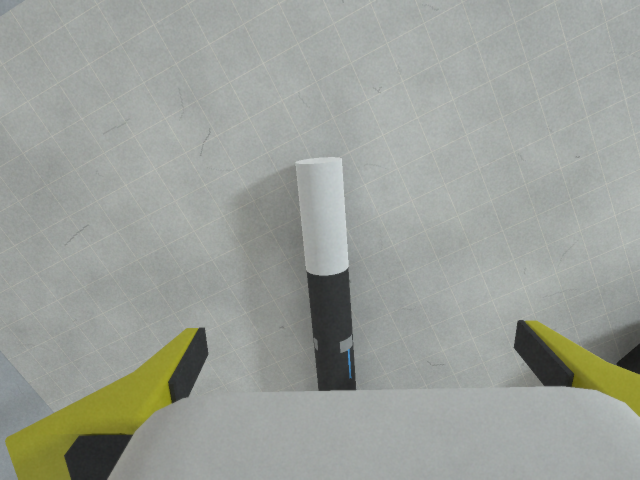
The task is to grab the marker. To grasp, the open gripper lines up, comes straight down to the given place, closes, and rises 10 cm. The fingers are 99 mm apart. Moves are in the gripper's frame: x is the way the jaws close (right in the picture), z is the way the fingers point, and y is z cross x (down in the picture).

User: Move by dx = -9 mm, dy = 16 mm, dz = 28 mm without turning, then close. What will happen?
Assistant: It's held firmly, and lifts cleanly.
